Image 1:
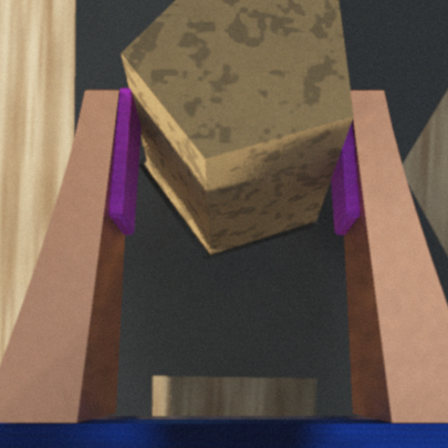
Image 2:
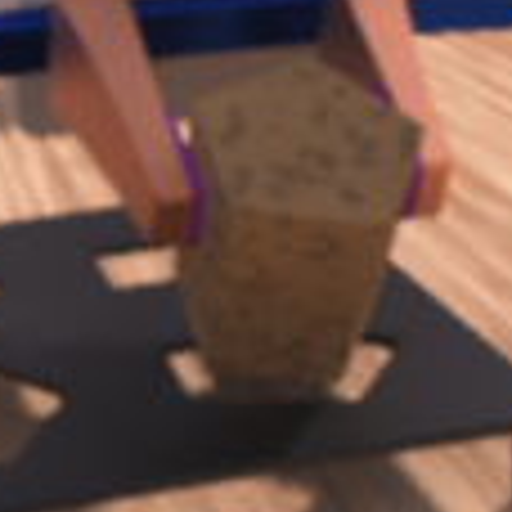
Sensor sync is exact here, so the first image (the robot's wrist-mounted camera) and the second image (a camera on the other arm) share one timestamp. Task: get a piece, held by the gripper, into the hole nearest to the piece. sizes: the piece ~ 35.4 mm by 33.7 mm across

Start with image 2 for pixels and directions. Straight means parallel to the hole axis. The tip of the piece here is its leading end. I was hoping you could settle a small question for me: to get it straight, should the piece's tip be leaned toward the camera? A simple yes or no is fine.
Yes
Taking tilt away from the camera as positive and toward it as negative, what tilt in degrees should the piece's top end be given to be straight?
+32°
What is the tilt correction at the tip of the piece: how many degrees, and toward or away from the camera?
32° toward the camera
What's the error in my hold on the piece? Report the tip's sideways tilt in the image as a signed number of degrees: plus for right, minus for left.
-9°
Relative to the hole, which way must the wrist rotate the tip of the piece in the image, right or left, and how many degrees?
Right, 9 degrees
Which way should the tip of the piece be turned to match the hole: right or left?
Right
